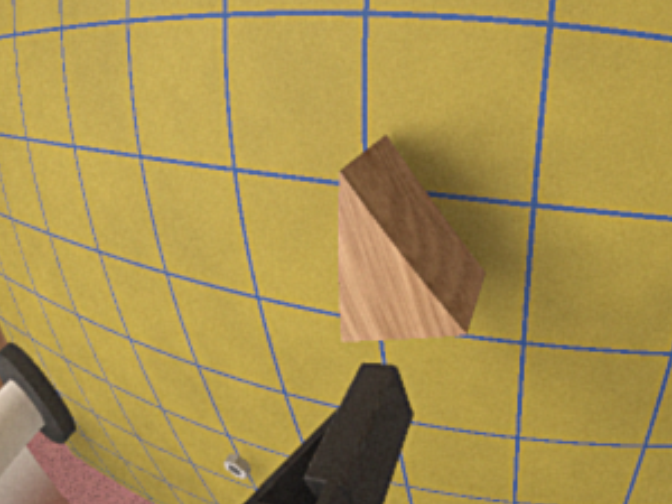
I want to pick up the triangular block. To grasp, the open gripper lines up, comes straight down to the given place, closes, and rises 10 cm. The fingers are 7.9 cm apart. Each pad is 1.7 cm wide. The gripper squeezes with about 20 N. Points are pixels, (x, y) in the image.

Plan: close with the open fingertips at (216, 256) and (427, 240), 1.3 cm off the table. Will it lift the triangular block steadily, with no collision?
No
